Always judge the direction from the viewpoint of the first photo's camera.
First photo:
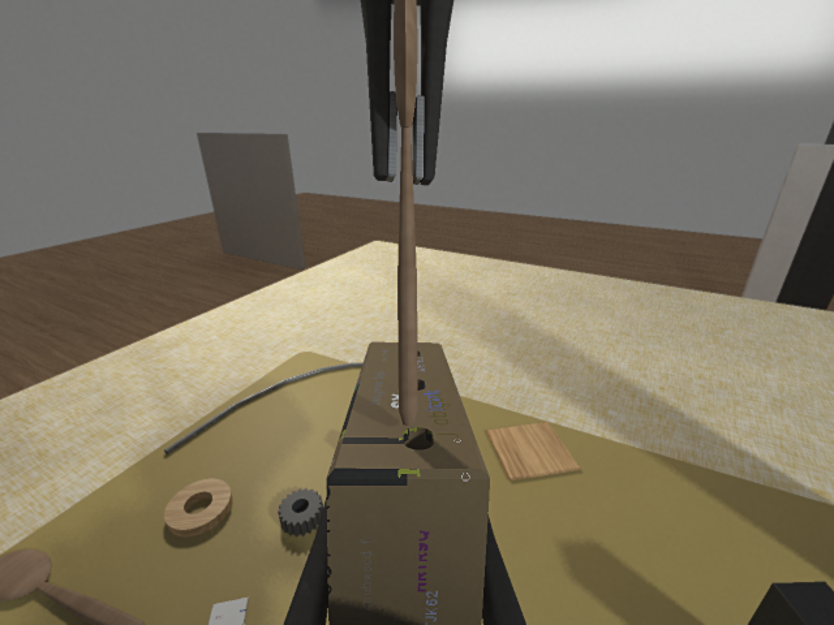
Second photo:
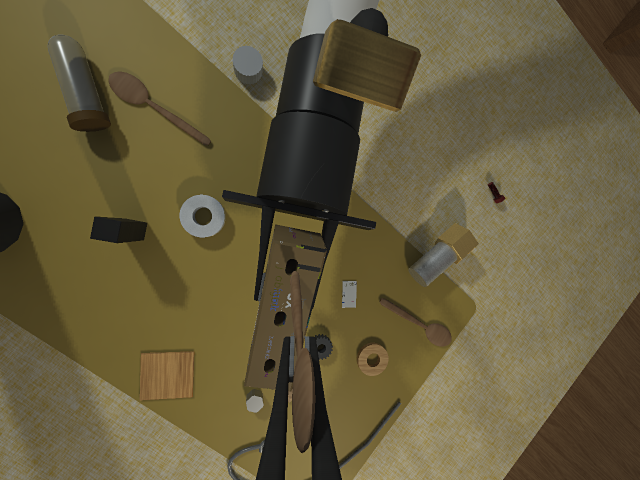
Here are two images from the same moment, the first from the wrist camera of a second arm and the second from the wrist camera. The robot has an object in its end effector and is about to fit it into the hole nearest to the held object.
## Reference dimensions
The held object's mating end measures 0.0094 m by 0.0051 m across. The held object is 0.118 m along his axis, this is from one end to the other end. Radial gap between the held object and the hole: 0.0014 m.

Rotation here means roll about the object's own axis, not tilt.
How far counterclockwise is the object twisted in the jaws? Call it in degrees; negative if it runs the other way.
-11
